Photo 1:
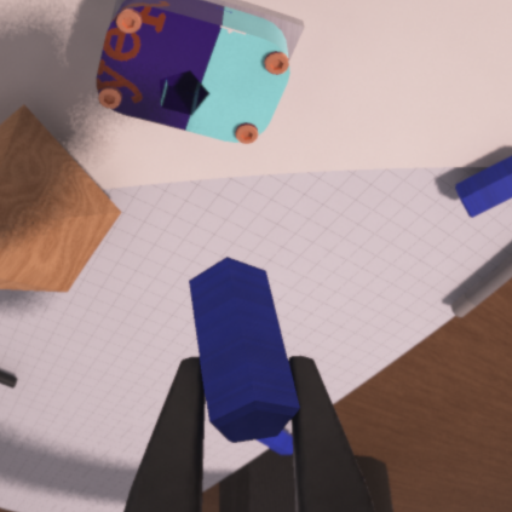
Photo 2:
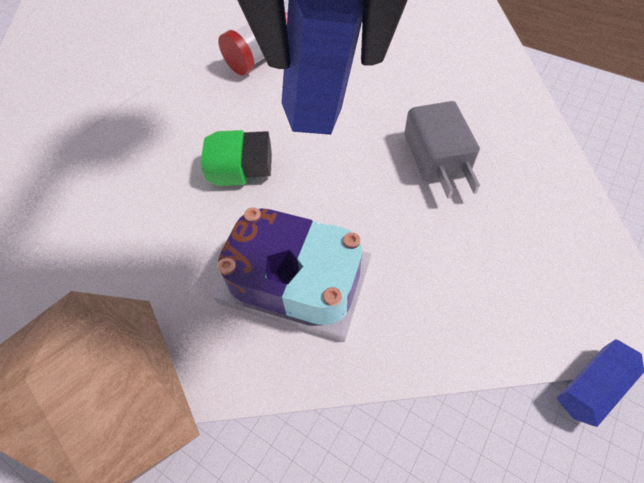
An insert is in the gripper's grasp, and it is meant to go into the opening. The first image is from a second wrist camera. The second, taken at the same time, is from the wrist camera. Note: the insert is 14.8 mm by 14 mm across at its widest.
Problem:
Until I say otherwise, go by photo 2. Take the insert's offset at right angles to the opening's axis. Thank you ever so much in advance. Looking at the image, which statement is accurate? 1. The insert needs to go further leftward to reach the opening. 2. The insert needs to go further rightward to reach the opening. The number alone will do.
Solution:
1

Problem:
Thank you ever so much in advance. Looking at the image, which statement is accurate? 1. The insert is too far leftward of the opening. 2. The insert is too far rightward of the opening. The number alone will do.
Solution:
2

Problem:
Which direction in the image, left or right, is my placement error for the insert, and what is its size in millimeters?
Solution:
Right, 15 mm

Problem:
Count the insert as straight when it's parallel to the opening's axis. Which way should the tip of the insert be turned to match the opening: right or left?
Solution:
Right

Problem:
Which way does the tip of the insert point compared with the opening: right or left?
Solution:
Left

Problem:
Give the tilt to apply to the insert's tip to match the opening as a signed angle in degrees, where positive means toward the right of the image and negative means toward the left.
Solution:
+9°

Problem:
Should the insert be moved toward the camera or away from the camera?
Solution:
away from the camera

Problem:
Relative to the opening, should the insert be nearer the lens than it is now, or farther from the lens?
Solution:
Farther

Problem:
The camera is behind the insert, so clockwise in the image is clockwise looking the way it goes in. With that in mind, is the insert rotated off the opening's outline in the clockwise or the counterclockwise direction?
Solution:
It's rotated off in the counterclockwise direction.

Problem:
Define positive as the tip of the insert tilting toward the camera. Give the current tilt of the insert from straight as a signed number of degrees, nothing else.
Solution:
-6

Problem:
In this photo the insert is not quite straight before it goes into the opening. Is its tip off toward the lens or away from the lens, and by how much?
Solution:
Away from the lens, 6°

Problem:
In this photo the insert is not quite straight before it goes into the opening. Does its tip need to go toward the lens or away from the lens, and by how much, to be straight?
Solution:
Toward the lens, 6°
